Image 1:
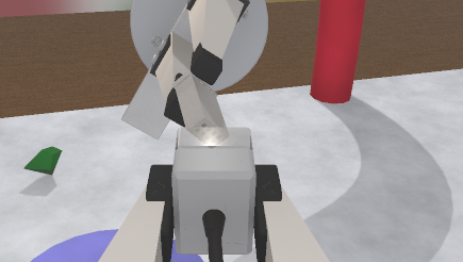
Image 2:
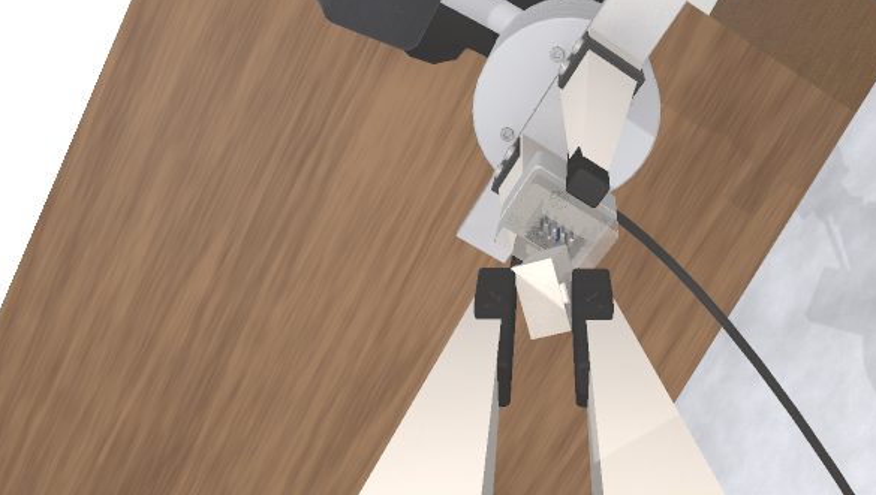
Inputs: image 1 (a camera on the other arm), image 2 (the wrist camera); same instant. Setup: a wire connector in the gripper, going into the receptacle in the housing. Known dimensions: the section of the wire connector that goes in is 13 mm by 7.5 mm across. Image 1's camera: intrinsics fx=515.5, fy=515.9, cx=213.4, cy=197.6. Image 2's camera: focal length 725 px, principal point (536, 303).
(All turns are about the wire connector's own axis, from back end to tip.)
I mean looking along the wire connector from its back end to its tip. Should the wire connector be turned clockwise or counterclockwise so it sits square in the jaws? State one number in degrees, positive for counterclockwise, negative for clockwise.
-16

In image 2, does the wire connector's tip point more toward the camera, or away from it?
Away

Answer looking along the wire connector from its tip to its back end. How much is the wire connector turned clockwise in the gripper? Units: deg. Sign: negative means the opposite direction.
16
